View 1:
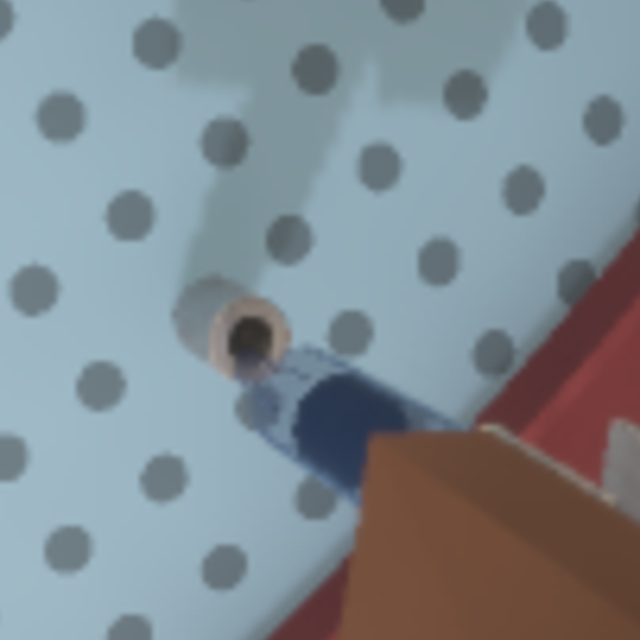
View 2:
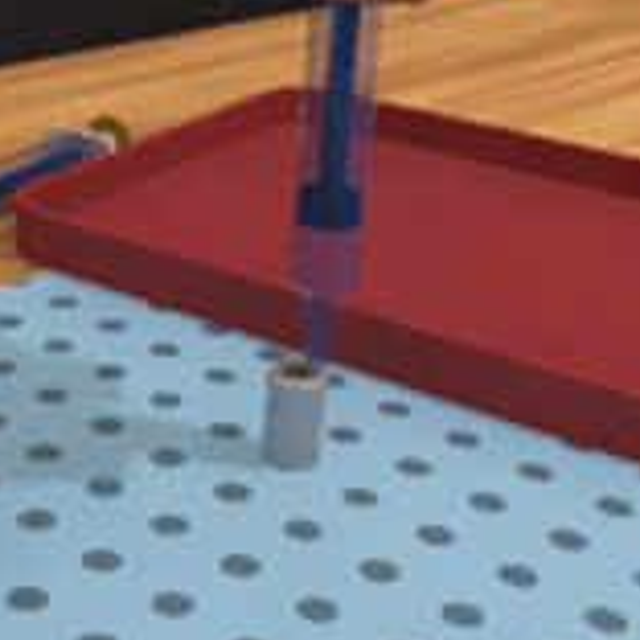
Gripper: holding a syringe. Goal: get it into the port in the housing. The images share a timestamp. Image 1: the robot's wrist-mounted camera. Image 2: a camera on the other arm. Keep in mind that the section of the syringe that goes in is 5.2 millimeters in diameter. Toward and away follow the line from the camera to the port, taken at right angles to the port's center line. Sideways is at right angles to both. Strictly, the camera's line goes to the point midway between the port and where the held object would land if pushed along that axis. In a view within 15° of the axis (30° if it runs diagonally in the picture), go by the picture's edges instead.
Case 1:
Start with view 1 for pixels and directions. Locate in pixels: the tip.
(249, 368)
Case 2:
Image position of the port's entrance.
(250, 340)
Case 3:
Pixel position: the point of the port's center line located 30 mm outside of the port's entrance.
(335, 394)
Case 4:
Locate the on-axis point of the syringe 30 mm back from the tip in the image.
(356, 434)
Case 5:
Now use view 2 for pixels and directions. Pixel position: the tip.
(315, 363)
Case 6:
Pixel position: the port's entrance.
(297, 370)
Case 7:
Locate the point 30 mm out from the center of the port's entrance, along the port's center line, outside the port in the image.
(310, 211)
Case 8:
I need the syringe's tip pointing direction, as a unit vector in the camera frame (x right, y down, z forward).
[-0.06, 0.98, 0.19]
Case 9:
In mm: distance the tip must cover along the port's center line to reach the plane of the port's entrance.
2 mm
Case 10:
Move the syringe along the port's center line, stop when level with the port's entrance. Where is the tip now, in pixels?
(315, 371)
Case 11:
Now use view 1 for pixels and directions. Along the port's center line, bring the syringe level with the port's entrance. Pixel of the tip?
(245, 366)
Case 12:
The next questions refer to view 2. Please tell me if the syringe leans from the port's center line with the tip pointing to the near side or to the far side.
Near side
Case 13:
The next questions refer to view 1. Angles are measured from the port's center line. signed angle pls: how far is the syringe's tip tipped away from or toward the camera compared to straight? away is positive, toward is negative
-5.3°
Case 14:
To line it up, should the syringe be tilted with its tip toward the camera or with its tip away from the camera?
Tilt it 5.3° with its tip away from the camera.
